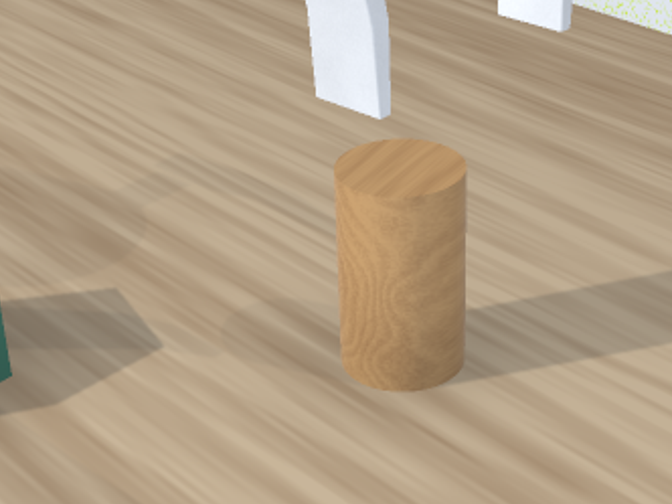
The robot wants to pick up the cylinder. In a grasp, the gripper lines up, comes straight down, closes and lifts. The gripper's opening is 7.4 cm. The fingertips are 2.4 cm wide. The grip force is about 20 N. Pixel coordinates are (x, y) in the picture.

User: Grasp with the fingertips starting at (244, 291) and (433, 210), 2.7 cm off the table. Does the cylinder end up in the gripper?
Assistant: No
